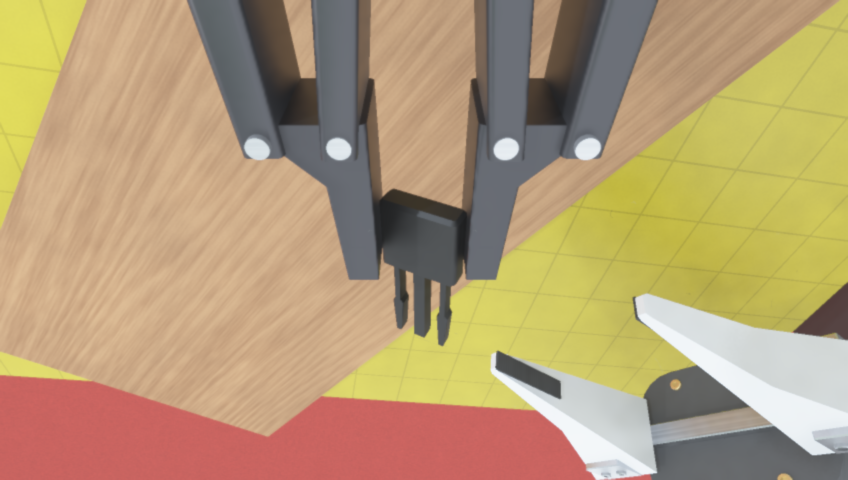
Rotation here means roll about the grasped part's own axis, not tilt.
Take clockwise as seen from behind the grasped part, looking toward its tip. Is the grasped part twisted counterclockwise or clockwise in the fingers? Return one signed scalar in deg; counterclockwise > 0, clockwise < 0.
-27

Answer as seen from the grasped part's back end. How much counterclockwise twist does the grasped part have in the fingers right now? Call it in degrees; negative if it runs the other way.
-27

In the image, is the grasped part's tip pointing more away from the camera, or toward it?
away
